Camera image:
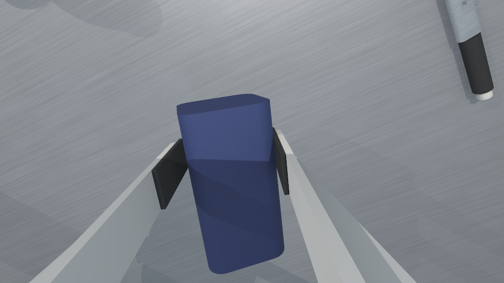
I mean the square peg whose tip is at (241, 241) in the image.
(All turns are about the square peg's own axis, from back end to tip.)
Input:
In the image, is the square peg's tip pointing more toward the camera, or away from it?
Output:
away
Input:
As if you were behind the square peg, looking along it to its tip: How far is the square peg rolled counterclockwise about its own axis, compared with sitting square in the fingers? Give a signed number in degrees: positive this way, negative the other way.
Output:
15
